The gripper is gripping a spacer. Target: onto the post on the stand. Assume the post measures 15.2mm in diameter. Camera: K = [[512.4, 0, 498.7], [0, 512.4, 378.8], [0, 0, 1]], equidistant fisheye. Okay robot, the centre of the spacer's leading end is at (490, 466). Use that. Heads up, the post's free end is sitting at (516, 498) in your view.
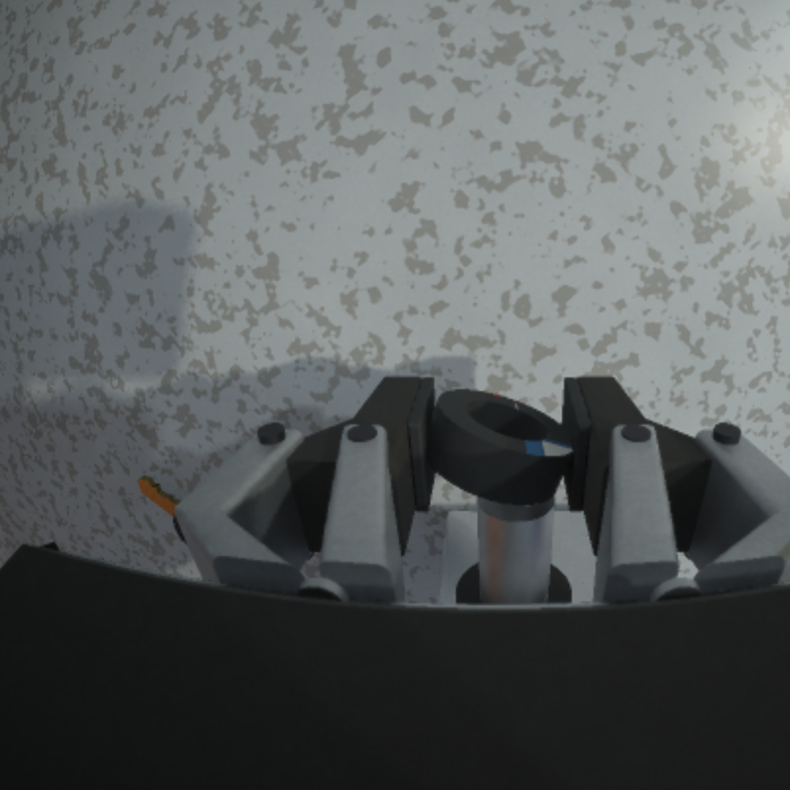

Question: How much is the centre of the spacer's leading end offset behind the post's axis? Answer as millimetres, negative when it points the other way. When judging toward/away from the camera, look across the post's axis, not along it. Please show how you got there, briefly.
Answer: Leading end at (490, 466), post at (516, 498)
Gap along the axis ≈ 7.3 mm
Pushed straight on, it lands at (490, 498)
Its miss has a component of 0.8 px toward the viewer
Scale that way ≈ 2.98 px/mm
Offset = 0.8 / 2.98 = 0.3 mm
So: -0.3

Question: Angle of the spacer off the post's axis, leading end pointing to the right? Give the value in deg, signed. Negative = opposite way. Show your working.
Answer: Leading end at (490, 466)
10 mm back along its center line: (507, 419)
If it were straight, that would be at (490, 419)
The difference has a component of 17.6 px to the right
At about 5.6 px/mm, that's 17.6 / 5.6 = 3.1 mm
Its rear end leans asin(3.1 / 10) = 18° that way, so its leading end points to the left
So: -18

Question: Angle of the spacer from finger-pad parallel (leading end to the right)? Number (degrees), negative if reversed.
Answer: -18

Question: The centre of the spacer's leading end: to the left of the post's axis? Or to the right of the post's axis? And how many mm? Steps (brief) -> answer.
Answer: Leading end at (490, 466), post at (516, 498)
Gap along the axis ≈ 7.3 mm
Pushed straight on, it lands at (490, 498)
Its miss has a component of 25.3 px to the left
Scale that way ≈ 5.16 px/mm
Offset = 25.3 / 5.16 = 4.9 mm
So: Left, 4.9 mm

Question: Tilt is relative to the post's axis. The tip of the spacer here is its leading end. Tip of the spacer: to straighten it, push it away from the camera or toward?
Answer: Away
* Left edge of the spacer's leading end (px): (423, 446)
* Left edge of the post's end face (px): (476, 497)
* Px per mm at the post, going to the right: 5.2
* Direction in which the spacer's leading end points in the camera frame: [-0.32, 0.91, 0.26]
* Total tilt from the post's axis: 19°
